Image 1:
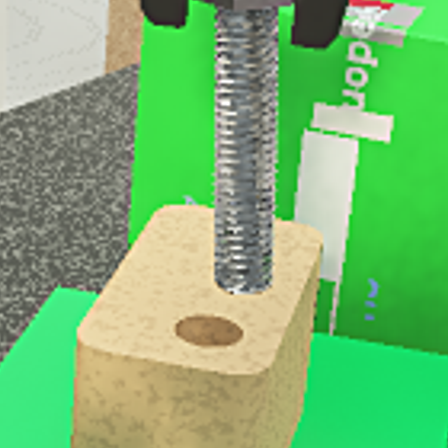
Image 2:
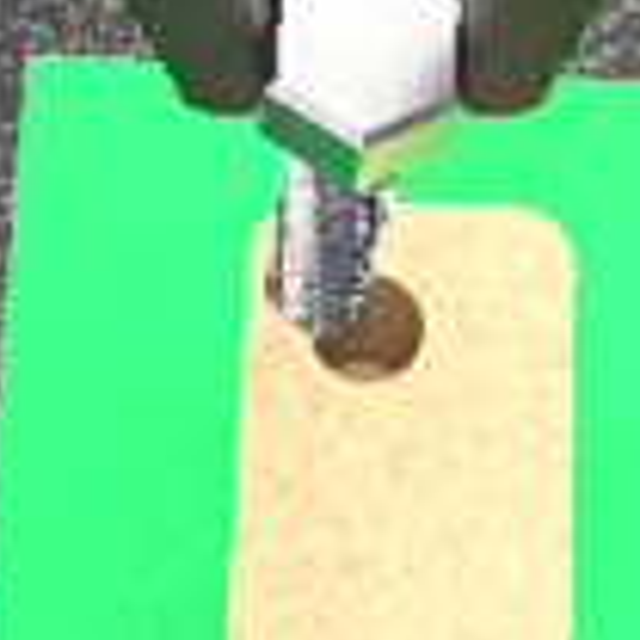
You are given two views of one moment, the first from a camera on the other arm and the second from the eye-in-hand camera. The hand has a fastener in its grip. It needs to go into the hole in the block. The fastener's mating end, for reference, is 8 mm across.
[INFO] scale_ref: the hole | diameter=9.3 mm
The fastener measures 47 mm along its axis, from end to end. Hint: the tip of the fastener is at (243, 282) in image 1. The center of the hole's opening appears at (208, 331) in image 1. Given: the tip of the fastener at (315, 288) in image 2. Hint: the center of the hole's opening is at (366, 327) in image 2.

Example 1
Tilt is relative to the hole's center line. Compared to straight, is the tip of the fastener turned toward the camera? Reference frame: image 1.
No
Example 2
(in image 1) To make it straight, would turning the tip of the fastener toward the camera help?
Yes
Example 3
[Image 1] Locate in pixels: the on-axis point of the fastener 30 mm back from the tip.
(246, 63)
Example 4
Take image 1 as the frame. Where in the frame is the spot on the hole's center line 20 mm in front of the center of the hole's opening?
(221, 192)
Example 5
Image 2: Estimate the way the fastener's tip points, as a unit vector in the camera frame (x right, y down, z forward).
[-0.09, 0.37, 0.93]
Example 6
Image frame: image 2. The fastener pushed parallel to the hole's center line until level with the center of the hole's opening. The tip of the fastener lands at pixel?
(315, 318)
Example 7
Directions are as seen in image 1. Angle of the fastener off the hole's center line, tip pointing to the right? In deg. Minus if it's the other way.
5
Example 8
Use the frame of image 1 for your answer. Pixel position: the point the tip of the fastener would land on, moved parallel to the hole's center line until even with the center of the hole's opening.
(238, 338)
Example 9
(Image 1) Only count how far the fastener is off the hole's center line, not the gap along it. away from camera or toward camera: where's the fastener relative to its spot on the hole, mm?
toward camera, 1.3 mm
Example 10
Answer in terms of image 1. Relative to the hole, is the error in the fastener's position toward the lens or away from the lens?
Toward the lens
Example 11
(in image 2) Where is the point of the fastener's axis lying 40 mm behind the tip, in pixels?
(359, 82)
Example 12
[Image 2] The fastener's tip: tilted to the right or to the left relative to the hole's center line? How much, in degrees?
Left, 4°
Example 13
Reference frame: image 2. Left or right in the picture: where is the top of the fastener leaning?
Right
